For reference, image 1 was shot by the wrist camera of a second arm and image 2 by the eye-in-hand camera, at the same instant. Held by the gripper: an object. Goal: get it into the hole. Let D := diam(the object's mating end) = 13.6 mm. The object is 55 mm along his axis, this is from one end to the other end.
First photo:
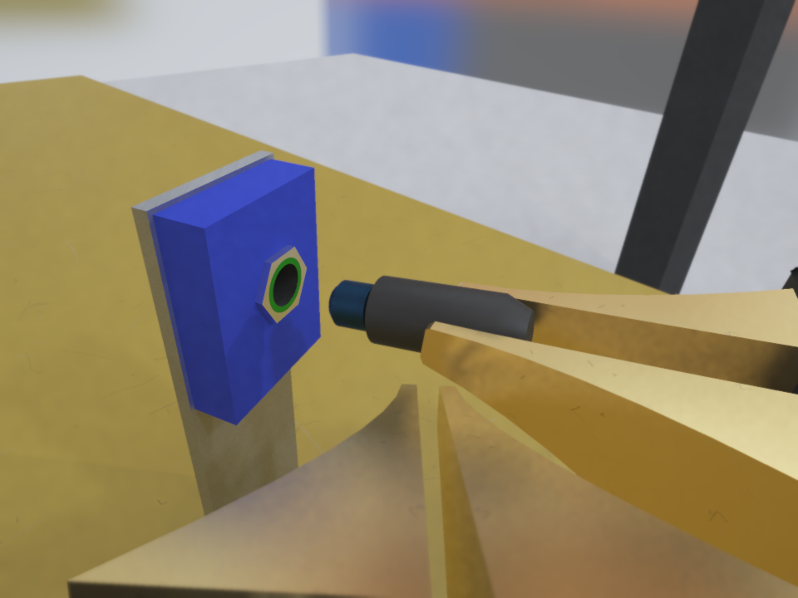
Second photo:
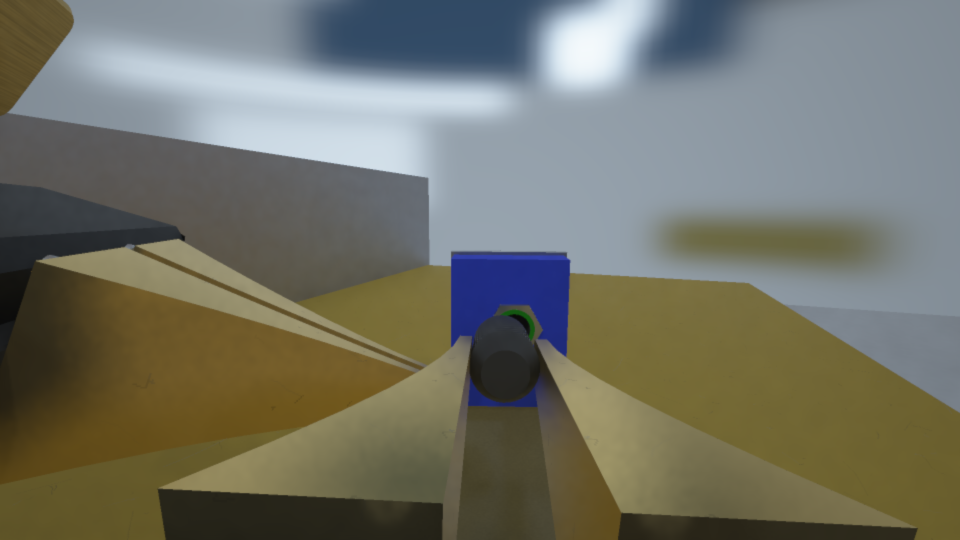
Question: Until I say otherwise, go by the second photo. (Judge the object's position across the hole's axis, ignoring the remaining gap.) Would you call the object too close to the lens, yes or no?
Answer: Yes
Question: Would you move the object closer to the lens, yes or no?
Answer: No
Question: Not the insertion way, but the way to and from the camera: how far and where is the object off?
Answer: 5.2 mm too close to the camera
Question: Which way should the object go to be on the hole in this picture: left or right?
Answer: right
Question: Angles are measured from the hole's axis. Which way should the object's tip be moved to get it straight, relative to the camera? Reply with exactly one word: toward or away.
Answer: toward
